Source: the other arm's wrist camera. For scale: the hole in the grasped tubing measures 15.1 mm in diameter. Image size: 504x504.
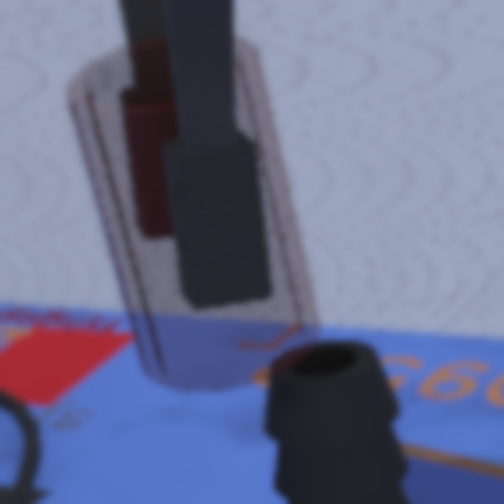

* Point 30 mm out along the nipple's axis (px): x=279, y=88
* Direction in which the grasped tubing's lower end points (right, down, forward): [0.13, 0.85, 0.50]
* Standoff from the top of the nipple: 4 mm
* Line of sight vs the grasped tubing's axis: 62 degrees
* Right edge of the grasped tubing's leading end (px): x=320, y=325
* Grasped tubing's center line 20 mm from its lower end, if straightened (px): x=198, y=161
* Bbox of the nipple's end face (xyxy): [269, 338, 377, 385]
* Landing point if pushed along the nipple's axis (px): x=238, y=383
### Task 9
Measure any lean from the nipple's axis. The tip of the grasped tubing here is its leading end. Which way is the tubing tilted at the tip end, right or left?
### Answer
Right
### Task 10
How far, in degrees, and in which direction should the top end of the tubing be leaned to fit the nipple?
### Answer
3° to the right
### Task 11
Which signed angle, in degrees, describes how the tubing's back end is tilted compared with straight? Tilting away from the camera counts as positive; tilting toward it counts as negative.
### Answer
-6°
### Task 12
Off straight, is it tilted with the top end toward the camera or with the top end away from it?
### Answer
Top toward
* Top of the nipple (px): x=323, y=361
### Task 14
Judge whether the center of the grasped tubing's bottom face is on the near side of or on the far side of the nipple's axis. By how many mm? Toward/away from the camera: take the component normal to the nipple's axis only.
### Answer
Near side, 2 mm
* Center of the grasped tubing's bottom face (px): x=231, y=345
